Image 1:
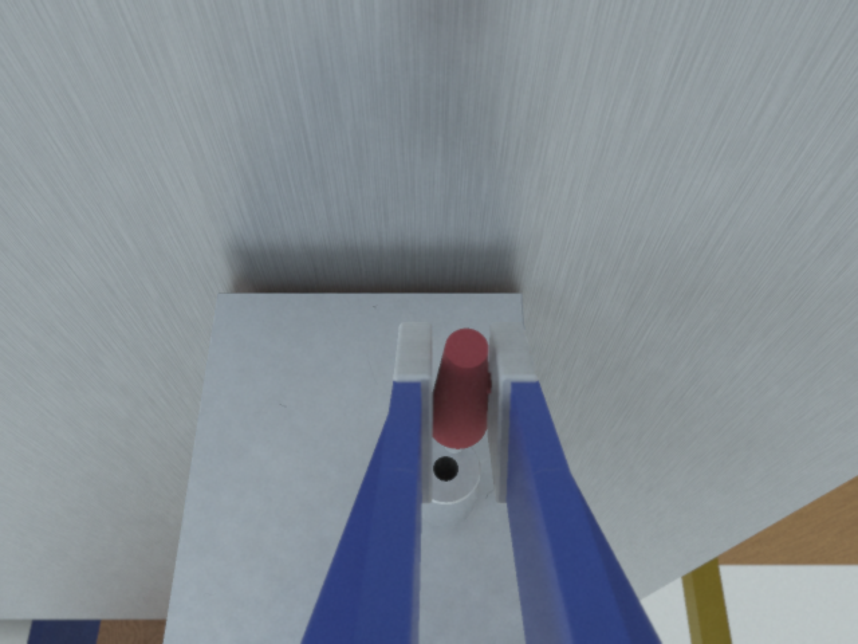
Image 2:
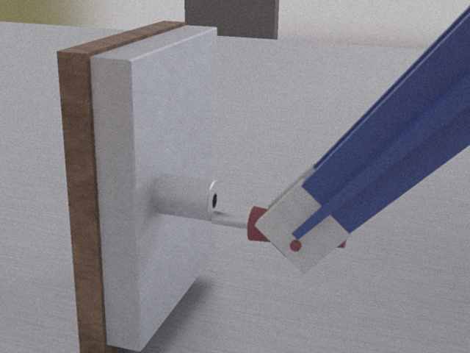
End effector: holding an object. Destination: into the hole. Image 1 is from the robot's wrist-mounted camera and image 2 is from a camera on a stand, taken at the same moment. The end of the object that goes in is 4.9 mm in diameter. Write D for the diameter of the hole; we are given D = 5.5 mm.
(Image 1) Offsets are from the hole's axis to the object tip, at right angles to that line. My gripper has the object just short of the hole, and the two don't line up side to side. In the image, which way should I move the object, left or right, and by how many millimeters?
Left, 1.5 mm

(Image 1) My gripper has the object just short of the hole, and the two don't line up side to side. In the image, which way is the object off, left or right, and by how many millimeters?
Right, 1.5 mm

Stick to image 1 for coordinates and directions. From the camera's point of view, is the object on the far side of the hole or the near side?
The far side

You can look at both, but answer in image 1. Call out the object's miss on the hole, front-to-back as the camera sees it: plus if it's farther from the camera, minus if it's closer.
+5.8 mm
